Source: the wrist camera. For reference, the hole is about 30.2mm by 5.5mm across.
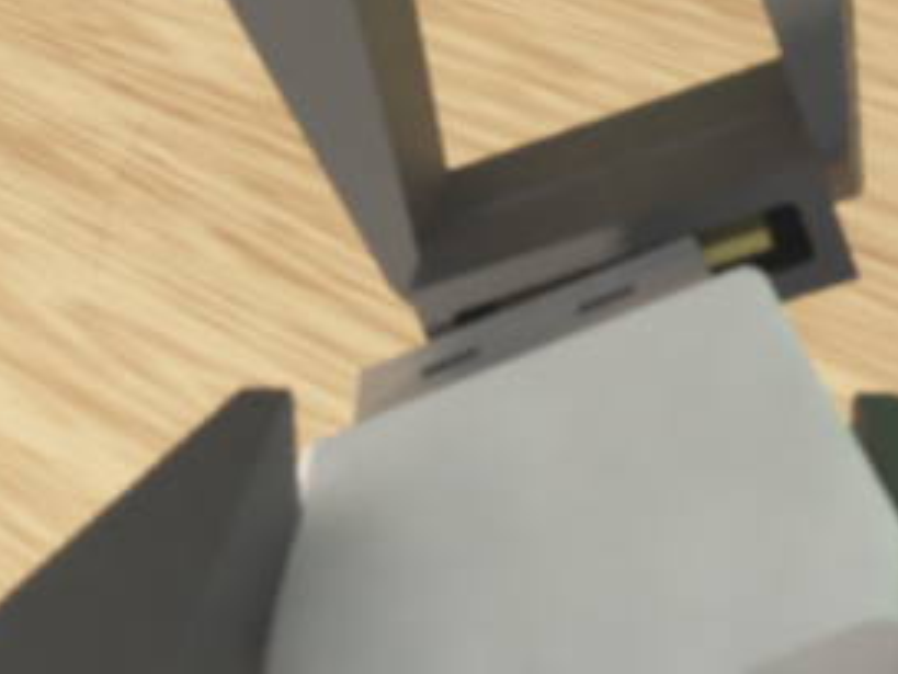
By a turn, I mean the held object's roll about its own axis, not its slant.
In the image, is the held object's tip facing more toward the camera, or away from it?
away
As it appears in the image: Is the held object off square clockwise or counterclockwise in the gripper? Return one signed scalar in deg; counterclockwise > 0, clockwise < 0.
21.5
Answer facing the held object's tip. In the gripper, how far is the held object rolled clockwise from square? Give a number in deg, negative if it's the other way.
21.5
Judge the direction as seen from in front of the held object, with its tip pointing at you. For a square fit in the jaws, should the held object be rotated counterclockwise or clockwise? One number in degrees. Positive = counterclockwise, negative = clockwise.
21.5
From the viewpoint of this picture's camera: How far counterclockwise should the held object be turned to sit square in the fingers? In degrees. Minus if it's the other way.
-21.5
